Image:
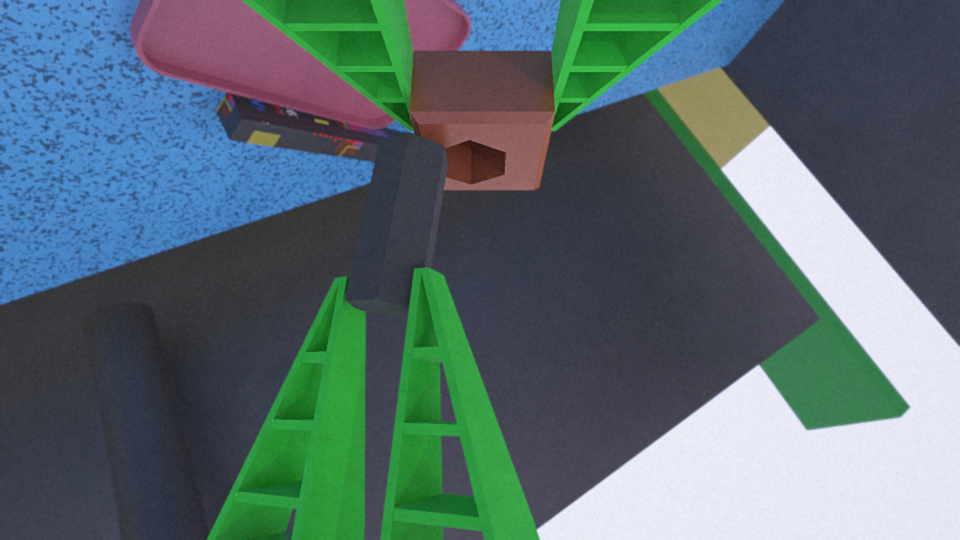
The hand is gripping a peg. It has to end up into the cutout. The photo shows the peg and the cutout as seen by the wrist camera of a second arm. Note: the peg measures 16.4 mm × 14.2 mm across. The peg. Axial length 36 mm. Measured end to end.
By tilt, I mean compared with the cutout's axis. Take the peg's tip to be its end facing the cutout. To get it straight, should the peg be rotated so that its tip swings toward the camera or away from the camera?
Away from the camera
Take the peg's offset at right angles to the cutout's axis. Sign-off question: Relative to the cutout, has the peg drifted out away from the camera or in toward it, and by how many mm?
In toward the camera, 5.5 mm
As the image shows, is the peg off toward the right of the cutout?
No
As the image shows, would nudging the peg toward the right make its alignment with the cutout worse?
No
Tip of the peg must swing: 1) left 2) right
1
